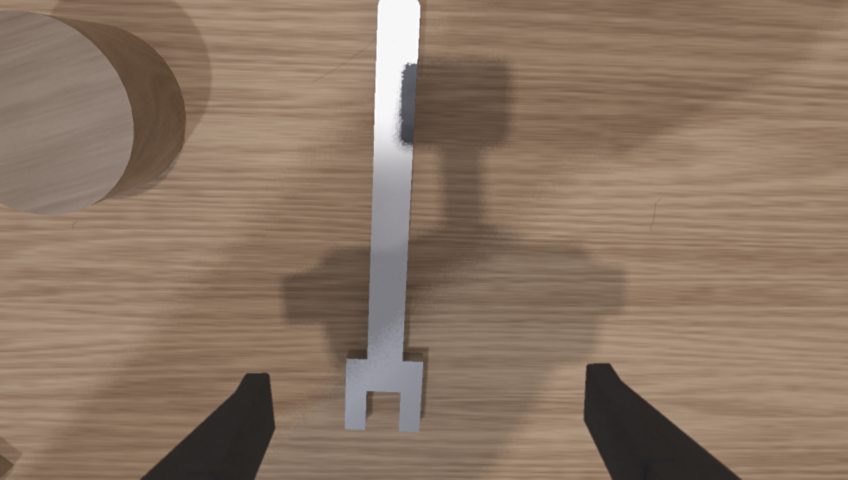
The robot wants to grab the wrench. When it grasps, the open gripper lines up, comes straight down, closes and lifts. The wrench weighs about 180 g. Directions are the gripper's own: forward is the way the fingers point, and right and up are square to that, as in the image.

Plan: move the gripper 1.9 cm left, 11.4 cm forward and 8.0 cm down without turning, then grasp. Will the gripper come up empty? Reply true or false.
false

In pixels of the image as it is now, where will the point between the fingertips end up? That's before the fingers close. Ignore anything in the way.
[385, 423]

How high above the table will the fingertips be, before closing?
0.3 cm

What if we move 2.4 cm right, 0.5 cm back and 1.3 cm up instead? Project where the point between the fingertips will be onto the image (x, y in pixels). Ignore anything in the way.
[556, 346]

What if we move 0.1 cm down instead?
[428, 399]

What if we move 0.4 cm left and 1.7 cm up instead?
[407, 320]

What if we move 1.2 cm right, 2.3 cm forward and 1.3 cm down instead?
[475, 391]

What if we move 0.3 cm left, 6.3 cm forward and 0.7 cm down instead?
[417, 309]

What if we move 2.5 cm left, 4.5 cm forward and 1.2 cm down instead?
[337, 352]

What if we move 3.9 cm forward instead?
[426, 318]

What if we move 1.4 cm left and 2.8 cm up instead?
[349, 267]
